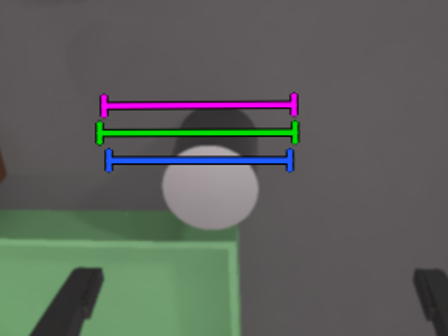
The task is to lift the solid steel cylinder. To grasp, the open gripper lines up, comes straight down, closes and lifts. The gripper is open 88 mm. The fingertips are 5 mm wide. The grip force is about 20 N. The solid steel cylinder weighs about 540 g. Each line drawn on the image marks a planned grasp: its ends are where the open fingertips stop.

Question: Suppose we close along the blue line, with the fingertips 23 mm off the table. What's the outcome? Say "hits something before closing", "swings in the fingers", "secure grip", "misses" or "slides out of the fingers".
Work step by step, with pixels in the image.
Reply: Open fingertips: (108, 160) and (289, 160)
Way in: clear.
The fingers overlap it by 28 mm from their tips.
Width at the pads: 41 mm
Once gripped, the pads press on it head-on.
Weight: about 540 g
Center of mass: (214, 163), 0 mm horizontally from the middle of where it's gripped
The pads can hold that.
Answer: secure grip
